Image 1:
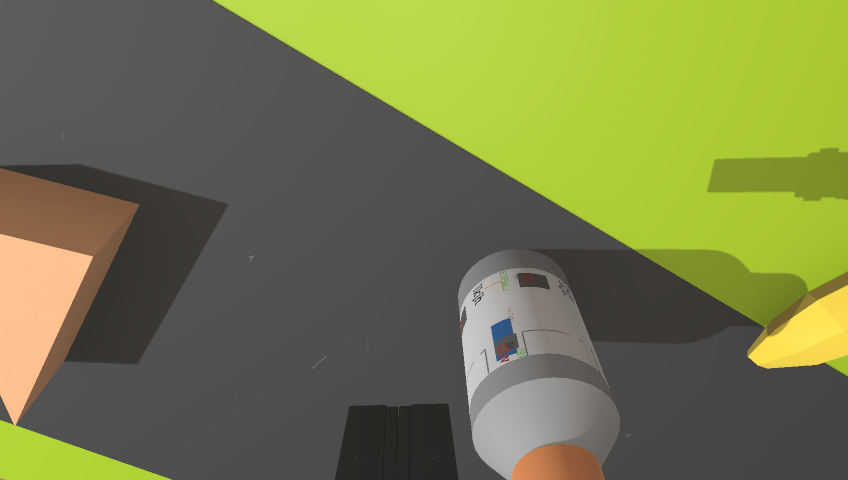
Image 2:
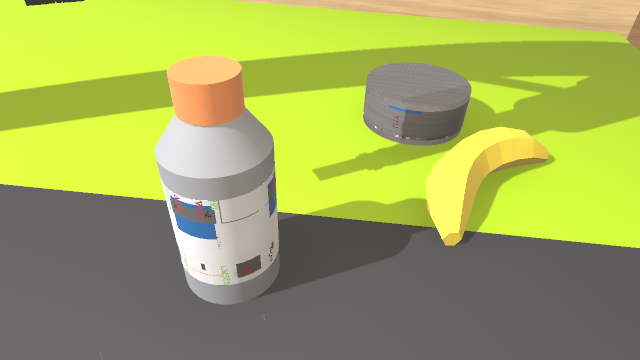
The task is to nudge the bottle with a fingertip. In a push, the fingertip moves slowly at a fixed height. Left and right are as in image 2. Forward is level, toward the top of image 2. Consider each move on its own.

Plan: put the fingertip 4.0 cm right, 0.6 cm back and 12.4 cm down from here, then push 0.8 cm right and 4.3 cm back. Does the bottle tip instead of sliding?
No.

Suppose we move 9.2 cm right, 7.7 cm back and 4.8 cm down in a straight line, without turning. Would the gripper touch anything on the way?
Yes.

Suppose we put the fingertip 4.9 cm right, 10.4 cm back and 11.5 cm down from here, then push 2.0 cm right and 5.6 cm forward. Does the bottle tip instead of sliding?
No

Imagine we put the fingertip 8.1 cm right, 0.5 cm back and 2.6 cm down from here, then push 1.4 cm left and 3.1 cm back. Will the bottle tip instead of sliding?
Yes

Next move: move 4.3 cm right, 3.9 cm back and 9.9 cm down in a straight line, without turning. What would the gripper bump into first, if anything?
The bottle
